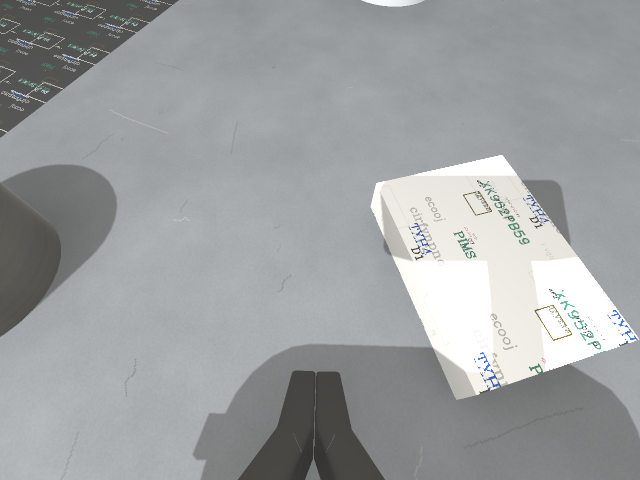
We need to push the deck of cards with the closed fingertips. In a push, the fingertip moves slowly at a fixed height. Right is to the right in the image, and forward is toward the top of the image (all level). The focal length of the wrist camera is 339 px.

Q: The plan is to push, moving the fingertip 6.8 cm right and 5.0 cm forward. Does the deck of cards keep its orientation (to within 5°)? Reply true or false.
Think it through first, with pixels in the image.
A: The push goes from [315, 387] to [487, 252].
In the image, it goes mostly right.
The center of mass is at [482, 261].
The push's line passes through the center of mass.
Pushing right, through the center of mass, slides it with almost no turn.
Answer: true
